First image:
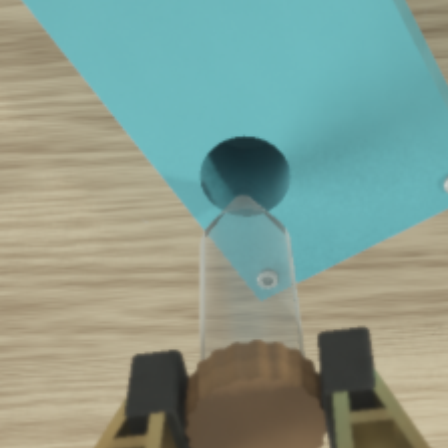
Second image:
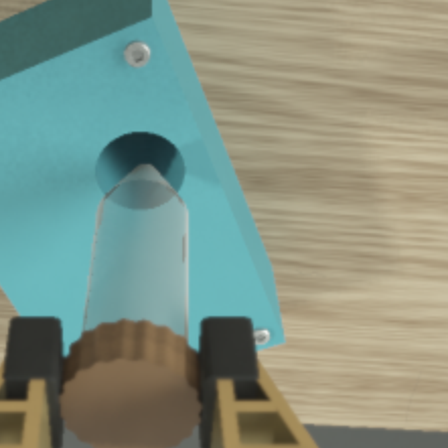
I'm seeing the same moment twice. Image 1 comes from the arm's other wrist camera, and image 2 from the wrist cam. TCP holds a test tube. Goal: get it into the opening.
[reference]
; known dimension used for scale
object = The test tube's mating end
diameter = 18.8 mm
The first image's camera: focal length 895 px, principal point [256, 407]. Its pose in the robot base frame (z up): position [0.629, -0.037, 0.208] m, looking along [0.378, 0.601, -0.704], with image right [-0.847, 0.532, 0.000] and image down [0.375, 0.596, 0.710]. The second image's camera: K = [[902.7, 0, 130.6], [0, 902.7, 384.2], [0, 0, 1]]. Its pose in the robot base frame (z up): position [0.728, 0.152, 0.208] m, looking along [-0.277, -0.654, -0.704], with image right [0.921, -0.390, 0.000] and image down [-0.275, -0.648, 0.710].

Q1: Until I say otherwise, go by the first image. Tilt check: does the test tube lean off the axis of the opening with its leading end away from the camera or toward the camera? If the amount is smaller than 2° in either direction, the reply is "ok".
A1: ok

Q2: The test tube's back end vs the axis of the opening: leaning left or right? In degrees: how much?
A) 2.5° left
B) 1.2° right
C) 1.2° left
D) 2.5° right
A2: D

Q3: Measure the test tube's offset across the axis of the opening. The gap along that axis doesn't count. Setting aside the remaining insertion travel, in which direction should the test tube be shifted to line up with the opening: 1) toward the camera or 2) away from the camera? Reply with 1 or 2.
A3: 1

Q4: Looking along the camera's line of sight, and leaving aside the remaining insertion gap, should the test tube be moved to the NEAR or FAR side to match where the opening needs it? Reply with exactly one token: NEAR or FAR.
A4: NEAR
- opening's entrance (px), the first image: [245, 177]
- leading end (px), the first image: [242, 204]
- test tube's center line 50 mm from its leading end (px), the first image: [252, 352]
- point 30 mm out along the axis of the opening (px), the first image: [244, 257]
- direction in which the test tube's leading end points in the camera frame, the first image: [-0.04, -0.70, 0.72]
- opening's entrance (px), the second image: [140, 172]
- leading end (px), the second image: [145, 173]
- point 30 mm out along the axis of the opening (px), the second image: [141, 253]
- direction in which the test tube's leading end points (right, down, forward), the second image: [0.05, -0.72, 0.69]
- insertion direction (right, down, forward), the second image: [0.00, -0.71, 0.70]
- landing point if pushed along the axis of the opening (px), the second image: [145, 159]
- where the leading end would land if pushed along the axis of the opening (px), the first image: [243, 191]
